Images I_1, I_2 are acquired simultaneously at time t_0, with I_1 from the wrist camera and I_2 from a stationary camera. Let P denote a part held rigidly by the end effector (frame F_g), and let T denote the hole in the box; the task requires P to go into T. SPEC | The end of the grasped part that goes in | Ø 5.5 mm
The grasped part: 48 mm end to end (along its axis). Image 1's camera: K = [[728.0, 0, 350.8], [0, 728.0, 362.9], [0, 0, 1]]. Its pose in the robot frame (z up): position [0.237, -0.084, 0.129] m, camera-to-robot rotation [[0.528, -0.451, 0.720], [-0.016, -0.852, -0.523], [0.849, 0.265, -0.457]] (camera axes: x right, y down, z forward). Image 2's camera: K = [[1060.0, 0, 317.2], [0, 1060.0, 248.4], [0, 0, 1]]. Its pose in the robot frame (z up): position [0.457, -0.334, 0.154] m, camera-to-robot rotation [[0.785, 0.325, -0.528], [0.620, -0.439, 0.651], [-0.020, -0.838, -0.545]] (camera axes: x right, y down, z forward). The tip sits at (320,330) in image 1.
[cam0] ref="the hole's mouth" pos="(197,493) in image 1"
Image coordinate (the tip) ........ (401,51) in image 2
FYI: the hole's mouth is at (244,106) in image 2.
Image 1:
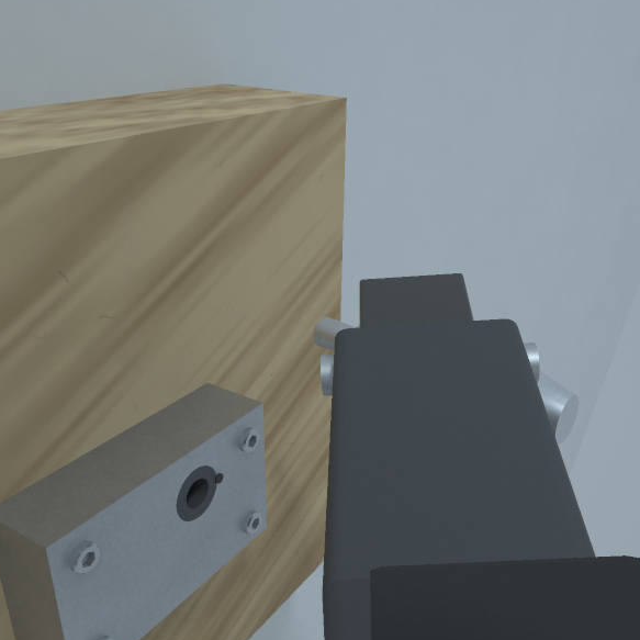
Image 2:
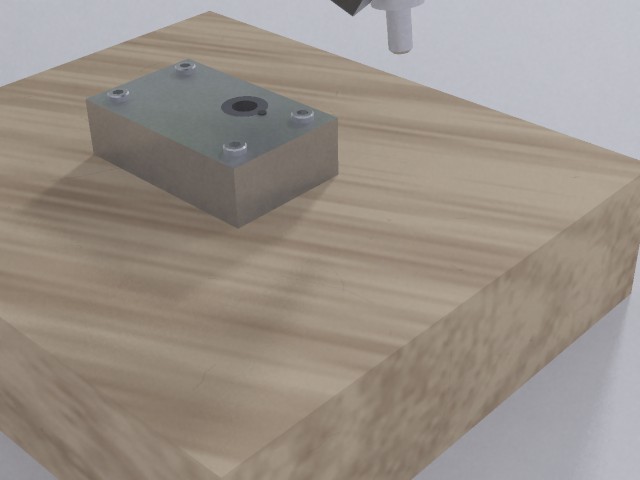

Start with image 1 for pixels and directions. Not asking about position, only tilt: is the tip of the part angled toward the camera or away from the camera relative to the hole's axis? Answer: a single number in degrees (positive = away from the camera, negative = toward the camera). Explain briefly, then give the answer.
If it were straight, the part would be seen about 60° from end-on
It's seen about 53° from end-on
Its back end leans 60 - 53 = 7° toward the camera, so its tip points away from the camera
So: 7
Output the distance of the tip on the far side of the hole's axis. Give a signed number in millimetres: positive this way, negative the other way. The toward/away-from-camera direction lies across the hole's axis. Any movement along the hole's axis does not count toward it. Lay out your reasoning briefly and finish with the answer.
Image 1: tip at (320,330), hole at (197,493)
Image 2: tip at (401,51), hole at (244,106)
Let g be the gap along the axis, d the offset away from image 1's camera, and s the offset downward in image 1
s ≈ -35.5 mm
In image 1 it looks 6.9 mm out along the axis: 0.82 g + 0.56 d + 0.09 s = 6.9
In image 2 it looks 10.2 mm out along the axis: 0.9 g - 0.43 d - 0.03 s = 10.2
Solving: g = 11.0 mm, d = 1.9 mm
So: 1.9
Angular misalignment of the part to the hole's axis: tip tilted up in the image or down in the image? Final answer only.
Up
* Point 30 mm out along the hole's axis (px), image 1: (335,556)
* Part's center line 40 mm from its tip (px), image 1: (517,401)
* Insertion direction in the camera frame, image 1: [-0.85, -0.26, 0.46]
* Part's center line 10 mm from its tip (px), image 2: (398,7)
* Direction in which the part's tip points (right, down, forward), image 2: [0.10, 0.88, 0.46]
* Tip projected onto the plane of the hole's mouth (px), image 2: (399,96)
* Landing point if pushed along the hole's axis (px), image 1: (272,316)
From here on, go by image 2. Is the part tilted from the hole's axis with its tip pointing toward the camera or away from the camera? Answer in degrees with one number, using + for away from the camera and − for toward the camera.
-6
